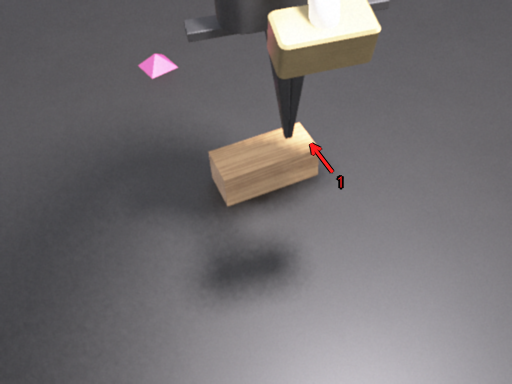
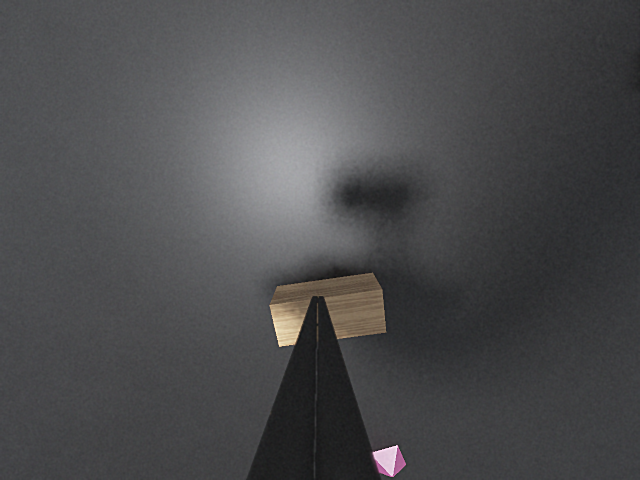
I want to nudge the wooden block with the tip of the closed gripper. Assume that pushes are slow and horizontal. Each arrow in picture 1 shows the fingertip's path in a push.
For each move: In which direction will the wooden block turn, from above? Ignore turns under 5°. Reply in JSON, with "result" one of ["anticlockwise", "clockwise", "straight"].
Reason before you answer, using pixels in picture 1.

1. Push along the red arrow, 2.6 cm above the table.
Center of mass: (264, 163)
Path: (331, 171) to (311, 145)
Looking along the push, its line passes 4.4 cm right of the center of mass.
Pushing on the right turns it counterclockwise.
Answer: {"result": "anticlockwise"}
